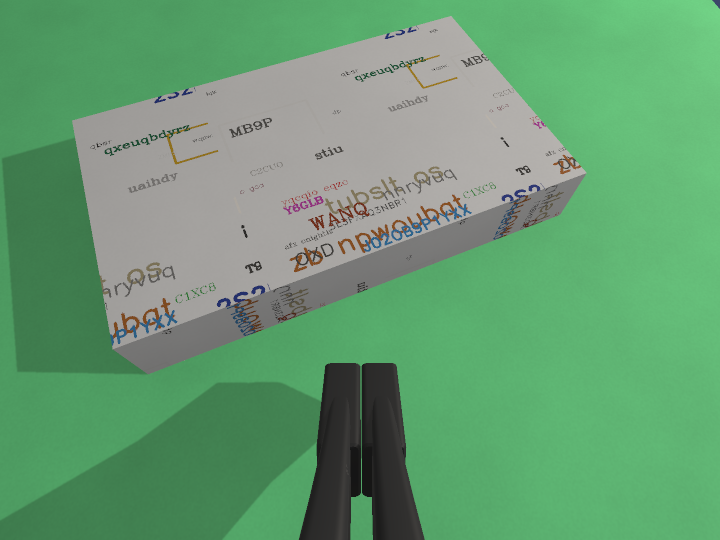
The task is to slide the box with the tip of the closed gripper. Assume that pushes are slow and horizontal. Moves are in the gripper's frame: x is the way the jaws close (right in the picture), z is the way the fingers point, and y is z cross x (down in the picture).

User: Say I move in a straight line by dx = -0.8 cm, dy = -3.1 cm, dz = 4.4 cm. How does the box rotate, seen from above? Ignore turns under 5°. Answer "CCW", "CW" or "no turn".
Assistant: no turn
